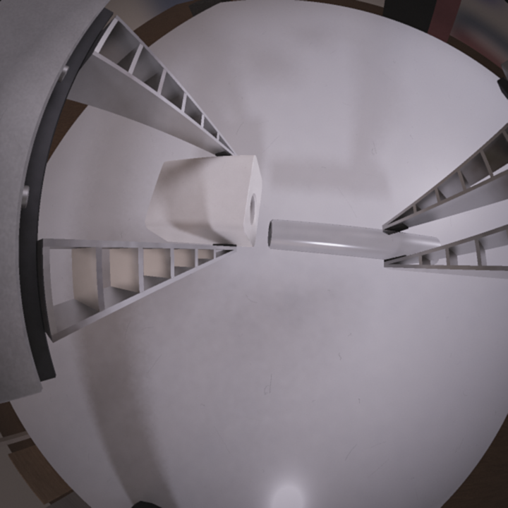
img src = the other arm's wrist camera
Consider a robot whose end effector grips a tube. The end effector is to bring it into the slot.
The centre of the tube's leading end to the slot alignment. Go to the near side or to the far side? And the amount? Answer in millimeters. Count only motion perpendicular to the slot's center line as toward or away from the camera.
Unclear from this view: probably between 3.0 mm to the near side and 8.0 mm to the far side. A closer look or another angle would help.
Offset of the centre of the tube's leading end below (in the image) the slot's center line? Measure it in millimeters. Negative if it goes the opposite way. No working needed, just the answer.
12.2
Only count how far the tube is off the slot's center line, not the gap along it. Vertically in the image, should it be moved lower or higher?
Higher
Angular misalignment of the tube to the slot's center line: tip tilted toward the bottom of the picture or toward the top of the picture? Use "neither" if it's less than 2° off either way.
neither
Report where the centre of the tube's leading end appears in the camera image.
[270, 234]
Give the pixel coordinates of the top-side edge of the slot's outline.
[254, 195]
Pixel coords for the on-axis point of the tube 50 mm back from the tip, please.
[362, 242]
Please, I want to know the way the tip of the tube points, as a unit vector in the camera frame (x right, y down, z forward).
[-0.97, -0.09, 0.20]
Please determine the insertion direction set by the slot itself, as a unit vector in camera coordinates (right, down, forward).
[-0.98, -0.08, 0.19]
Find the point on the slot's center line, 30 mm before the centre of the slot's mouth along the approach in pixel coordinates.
[310, 213]
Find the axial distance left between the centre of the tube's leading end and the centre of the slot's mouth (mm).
9.4 mm
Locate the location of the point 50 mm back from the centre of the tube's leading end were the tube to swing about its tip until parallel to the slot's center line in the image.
[362, 241]
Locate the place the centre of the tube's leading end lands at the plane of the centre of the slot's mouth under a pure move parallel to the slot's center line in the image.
[252, 232]
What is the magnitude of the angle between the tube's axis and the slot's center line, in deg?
1°
